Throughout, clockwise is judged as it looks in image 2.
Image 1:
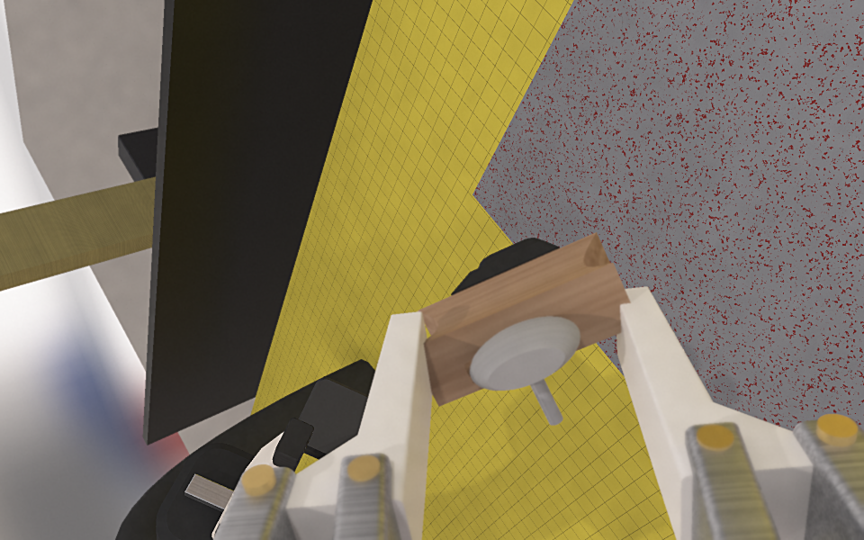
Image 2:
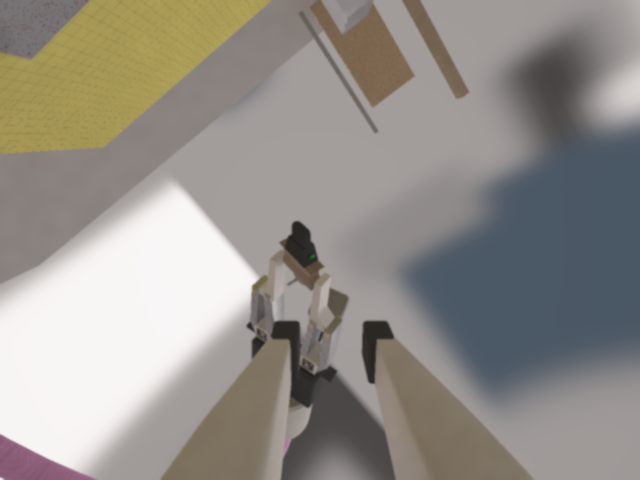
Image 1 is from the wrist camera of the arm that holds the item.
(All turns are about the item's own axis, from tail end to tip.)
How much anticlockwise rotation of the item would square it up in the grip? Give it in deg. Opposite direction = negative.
18.1
